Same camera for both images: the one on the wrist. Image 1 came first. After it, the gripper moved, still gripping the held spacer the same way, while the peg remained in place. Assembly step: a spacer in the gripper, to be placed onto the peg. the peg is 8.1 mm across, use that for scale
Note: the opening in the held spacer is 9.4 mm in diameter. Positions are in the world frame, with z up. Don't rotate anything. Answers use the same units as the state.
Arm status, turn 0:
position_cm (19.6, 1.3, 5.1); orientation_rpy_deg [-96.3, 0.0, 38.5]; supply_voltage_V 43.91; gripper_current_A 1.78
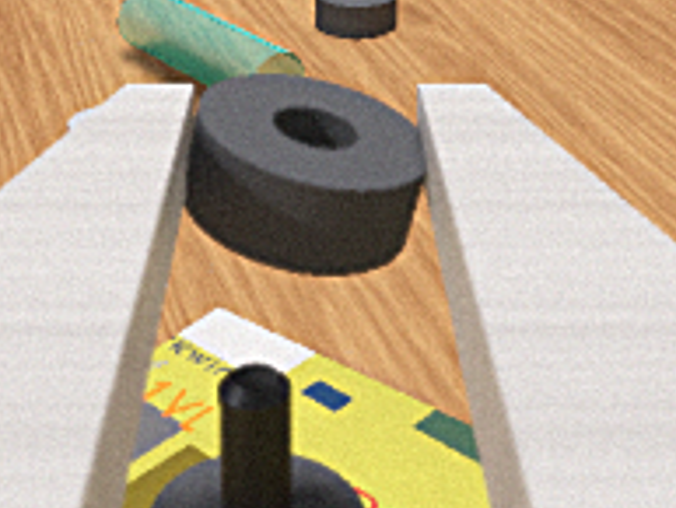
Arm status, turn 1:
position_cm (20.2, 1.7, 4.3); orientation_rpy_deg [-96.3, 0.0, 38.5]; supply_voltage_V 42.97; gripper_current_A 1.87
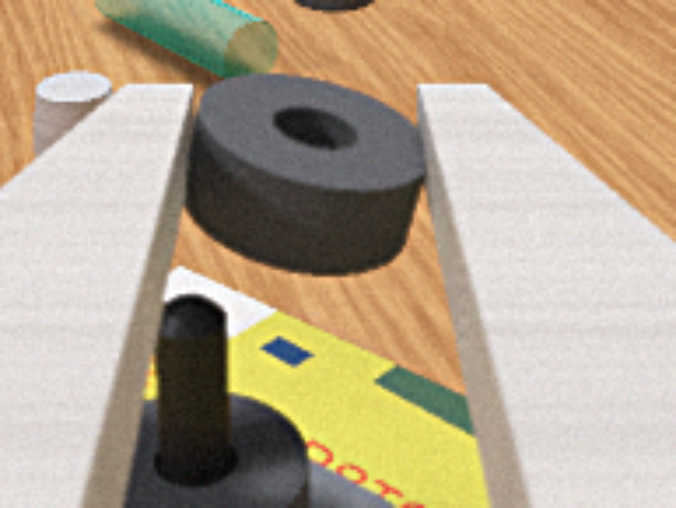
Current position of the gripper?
(20.2, 1.7, 4.3)
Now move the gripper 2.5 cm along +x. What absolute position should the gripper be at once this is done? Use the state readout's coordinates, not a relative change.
(22.7, 1.7, 4.3)
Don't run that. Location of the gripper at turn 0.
(19.6, 1.3, 5.1)
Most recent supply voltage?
42.97 V
